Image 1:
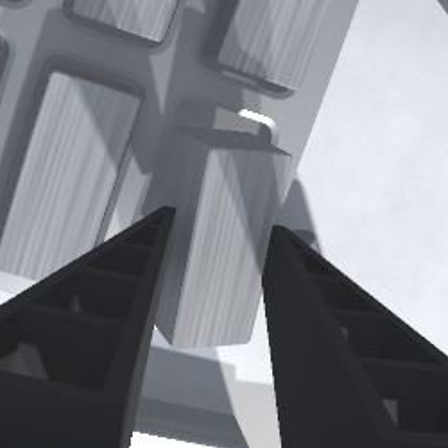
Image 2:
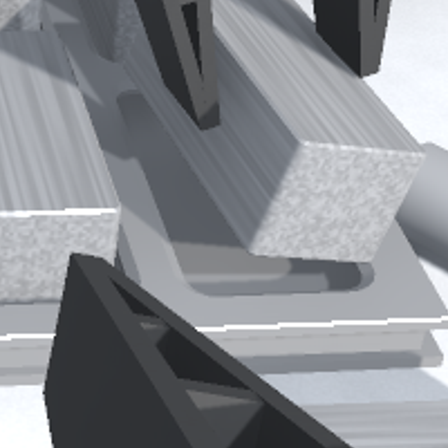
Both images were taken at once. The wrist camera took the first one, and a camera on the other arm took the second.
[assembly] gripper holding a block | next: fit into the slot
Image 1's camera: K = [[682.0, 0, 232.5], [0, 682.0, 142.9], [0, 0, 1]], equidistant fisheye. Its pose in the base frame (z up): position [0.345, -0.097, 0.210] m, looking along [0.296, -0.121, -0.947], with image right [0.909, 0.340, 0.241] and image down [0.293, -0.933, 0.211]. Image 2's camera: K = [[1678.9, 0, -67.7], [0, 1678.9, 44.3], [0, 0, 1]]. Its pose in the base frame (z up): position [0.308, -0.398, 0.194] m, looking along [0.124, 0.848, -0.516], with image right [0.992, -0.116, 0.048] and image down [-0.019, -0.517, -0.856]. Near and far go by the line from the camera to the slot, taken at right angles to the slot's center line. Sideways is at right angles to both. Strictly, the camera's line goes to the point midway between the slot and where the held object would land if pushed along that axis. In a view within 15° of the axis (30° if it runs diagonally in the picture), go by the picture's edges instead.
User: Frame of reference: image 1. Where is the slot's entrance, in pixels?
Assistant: [194, 210]
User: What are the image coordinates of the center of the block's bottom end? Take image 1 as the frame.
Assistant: [196, 223]
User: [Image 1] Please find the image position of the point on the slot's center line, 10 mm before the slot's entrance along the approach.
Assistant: [201, 221]
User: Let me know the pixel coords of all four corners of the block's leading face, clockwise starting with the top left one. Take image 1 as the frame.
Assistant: [175, 126], [250, 133], [214, 306], [143, 309]
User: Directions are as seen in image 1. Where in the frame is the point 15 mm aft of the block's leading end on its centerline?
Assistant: [217, 242]
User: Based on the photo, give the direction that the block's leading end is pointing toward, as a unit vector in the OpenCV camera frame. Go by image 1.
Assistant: [-0.46, -0.27, 0.85]
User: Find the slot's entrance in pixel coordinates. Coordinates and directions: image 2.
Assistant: [231, 176]
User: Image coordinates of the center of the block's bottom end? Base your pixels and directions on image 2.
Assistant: [239, 159]
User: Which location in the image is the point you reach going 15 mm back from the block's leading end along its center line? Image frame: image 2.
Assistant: [269, 93]
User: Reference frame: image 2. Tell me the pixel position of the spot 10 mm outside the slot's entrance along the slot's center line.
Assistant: [238, 132]
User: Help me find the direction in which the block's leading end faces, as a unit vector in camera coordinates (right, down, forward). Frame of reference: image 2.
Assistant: [-0.29, 0.84, 0.46]
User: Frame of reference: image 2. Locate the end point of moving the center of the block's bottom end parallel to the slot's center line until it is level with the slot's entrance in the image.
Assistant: [234, 183]
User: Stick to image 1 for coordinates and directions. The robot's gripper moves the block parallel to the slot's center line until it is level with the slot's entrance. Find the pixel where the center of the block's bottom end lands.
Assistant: [192, 217]
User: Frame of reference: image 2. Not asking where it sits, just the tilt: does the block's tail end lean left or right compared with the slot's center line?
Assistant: right
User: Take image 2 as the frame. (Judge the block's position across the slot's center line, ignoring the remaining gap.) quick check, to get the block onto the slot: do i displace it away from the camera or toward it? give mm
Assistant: away from the camera, 2.1 mm
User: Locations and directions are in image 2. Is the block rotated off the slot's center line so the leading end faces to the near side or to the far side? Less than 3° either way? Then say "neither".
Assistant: near side
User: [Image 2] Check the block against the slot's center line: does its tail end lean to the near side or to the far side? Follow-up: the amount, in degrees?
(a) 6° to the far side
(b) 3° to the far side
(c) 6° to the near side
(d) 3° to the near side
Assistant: a
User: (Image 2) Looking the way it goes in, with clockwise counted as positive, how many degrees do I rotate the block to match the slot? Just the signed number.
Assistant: +10
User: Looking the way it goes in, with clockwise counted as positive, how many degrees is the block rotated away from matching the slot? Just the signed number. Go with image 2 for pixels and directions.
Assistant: -10
